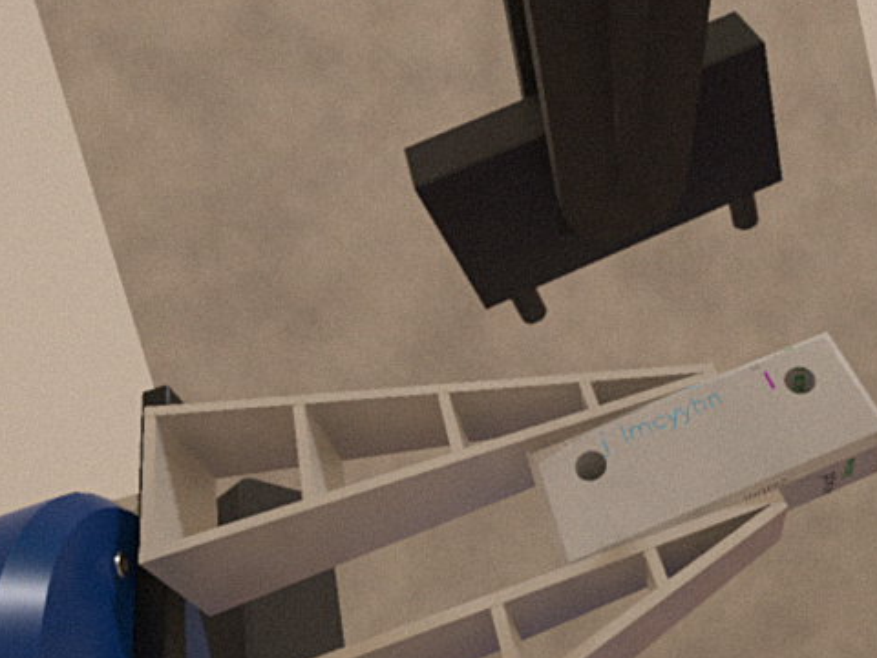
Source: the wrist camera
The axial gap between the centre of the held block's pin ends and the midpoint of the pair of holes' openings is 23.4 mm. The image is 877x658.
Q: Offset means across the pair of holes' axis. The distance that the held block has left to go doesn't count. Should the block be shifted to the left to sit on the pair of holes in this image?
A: No
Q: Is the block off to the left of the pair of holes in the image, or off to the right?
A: It's off to the left.
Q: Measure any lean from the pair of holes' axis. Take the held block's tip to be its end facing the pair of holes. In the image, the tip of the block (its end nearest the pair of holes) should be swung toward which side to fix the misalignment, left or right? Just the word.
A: left
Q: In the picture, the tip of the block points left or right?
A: right
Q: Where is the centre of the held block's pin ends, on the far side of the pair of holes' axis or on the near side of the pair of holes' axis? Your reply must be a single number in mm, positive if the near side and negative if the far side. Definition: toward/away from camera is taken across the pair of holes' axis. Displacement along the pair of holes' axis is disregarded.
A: -24
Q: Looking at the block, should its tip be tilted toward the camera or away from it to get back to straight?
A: away
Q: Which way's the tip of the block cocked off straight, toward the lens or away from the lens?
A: Toward
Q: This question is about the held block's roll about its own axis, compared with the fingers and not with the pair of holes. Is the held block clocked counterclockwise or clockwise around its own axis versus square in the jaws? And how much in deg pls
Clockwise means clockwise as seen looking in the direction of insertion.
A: 0 degrees
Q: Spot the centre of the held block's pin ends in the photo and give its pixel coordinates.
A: [641, 267]
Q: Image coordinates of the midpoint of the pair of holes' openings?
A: [697, 422]
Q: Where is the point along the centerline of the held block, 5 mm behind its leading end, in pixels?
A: [635, 251]
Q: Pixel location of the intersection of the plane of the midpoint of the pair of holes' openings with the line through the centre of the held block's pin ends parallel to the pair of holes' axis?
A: [653, 332]
